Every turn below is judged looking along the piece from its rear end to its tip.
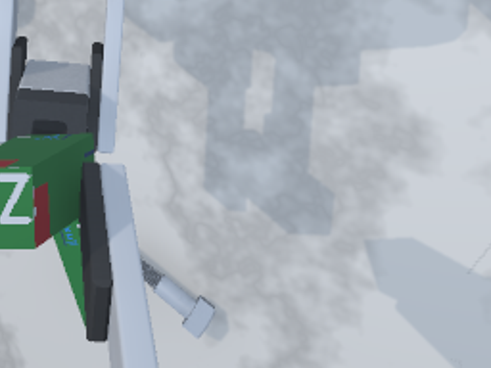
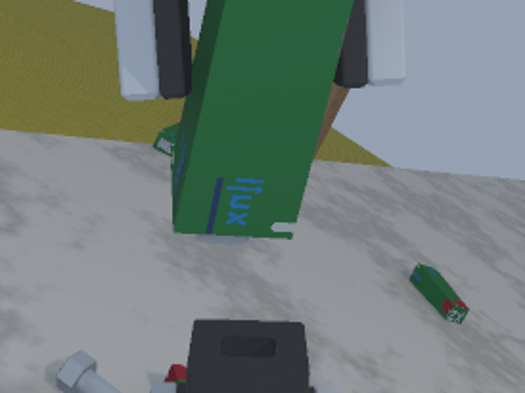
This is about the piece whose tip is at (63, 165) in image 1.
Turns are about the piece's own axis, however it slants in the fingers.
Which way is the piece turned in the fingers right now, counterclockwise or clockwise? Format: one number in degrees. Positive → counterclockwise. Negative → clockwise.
5
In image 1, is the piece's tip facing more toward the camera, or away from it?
Away
